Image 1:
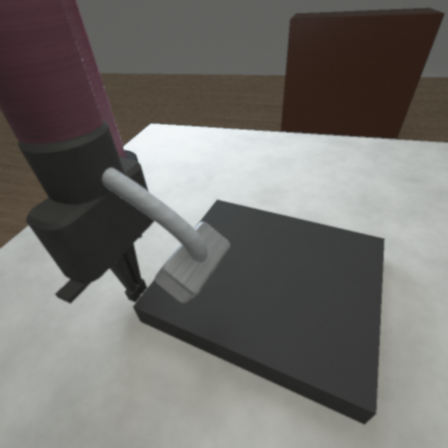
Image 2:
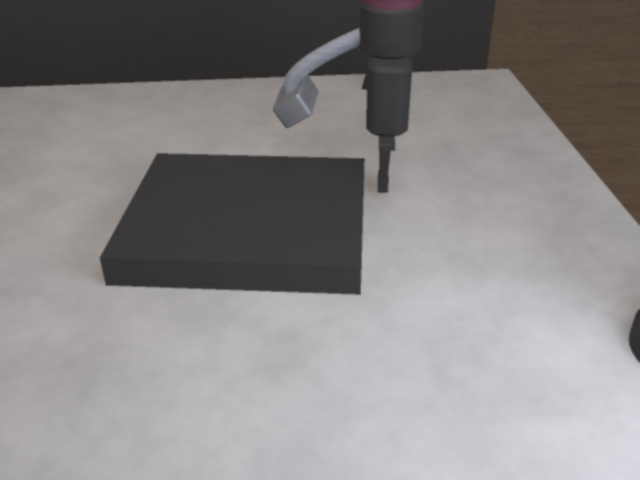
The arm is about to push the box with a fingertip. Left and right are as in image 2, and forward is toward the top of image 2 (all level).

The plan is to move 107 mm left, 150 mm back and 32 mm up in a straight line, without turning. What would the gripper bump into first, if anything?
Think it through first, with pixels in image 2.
Path of the gripper's tip: (382, 187) to (264, 247)
Height above the table: 9 mm to 41 mm
After 27 mm, a finger hits the box at (363, 182).
Answer: The box
